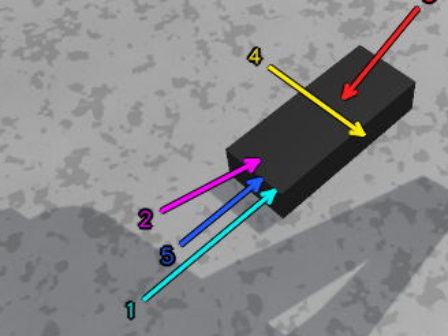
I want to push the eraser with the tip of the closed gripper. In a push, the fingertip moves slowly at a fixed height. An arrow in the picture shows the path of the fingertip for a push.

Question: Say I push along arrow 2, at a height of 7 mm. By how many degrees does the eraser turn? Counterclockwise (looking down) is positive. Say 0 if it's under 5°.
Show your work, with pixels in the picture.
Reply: The push goes from [162, 210] to [257, 160].
In the picture, it goes mostly right.
The center of mass is at [323, 128].
The push's line passes through the center of mass.
Pushing right, through the center of mass, slides it with almost no turn.
Answer: 0
